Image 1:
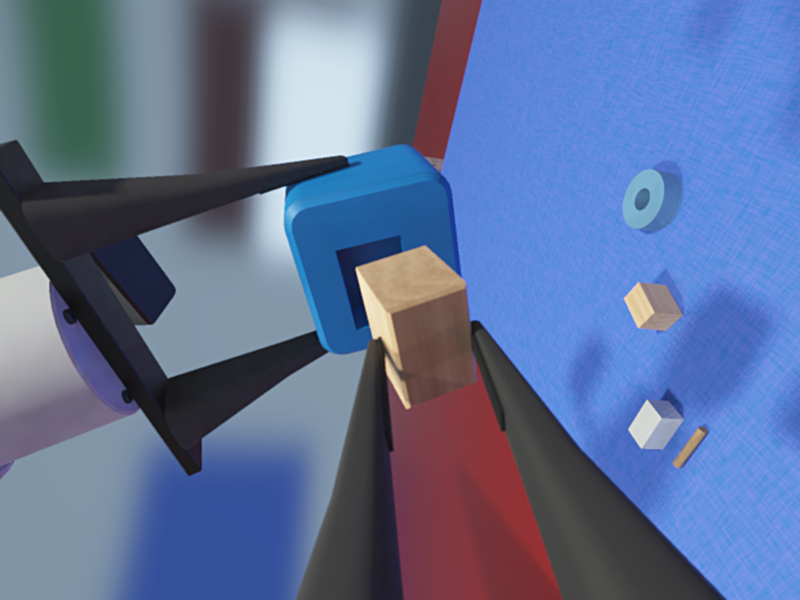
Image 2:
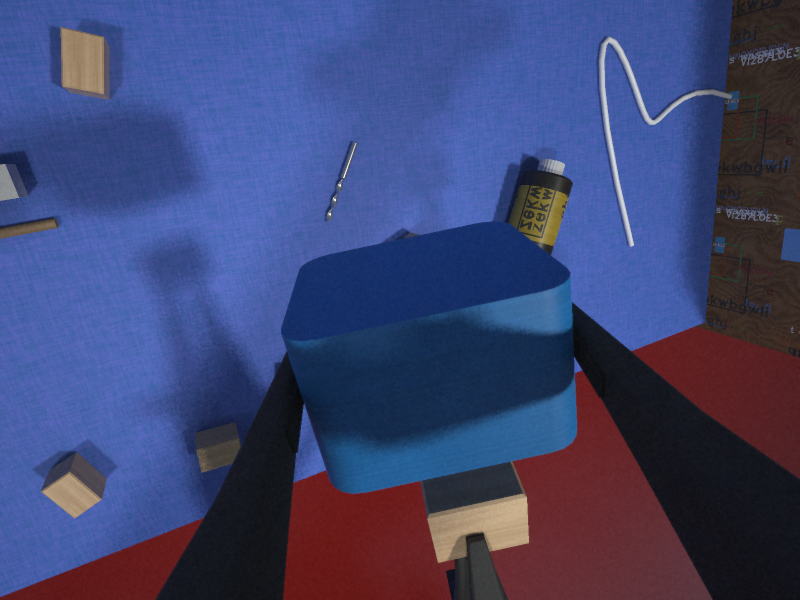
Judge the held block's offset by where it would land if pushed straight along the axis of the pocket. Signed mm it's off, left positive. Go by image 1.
-5 mm
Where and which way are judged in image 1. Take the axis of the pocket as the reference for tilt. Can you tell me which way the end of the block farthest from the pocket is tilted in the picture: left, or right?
Right
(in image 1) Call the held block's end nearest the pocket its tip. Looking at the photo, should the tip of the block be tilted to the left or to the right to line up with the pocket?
To the right.
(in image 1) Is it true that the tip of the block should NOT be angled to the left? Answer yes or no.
yes
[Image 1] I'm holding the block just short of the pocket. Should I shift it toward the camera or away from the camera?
I should shift it away from the camera.
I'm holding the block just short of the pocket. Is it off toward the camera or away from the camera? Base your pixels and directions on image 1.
It's off toward the camera.
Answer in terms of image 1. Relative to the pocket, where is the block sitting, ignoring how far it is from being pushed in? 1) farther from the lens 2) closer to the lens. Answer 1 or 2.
2
